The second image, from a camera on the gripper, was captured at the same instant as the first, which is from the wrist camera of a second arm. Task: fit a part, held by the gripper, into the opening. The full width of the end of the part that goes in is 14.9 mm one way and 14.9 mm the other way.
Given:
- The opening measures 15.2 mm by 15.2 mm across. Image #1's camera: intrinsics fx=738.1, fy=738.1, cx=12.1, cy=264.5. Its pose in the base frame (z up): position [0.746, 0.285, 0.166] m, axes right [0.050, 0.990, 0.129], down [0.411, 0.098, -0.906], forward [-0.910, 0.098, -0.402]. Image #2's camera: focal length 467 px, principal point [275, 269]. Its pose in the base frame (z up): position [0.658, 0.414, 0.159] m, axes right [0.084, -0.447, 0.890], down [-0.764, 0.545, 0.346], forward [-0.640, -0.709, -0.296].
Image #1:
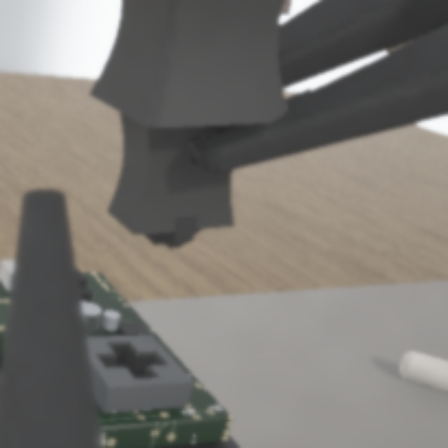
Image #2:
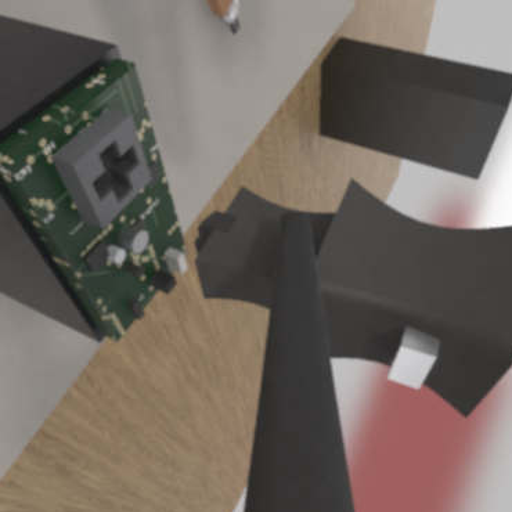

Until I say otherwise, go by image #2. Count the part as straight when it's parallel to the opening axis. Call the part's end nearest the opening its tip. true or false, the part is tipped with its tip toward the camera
true
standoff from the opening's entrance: 28 mm
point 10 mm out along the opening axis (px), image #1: [140, 322]
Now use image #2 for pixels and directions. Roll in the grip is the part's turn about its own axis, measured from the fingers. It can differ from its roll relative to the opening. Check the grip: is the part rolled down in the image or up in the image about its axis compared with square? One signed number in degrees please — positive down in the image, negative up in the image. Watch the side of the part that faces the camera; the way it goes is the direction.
0
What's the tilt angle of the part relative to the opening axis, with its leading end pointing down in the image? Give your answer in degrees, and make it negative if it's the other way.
4
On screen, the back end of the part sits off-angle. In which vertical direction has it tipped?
Up
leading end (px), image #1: [166, 242]
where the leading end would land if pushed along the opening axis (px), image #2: [110, 199]
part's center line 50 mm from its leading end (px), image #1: [196, 15]
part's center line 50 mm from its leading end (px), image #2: [406, 295]
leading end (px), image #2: [201, 234]
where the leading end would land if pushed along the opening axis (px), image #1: [142, 347]
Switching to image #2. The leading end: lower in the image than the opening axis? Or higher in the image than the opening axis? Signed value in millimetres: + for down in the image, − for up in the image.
7
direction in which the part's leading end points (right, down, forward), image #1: [-0.03, 0.91, 0.42]
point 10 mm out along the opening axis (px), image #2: [148, 184]
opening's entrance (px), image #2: [117, 172]
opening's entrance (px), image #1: [132, 359]
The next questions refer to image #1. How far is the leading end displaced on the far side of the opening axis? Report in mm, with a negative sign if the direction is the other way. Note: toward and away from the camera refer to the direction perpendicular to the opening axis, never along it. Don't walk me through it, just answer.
7
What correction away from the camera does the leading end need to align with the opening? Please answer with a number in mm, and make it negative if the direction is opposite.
-7
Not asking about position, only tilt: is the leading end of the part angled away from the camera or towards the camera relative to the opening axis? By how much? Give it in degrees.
away, 2°
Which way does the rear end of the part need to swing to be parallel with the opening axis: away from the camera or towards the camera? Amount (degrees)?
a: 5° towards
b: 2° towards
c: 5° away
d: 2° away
d
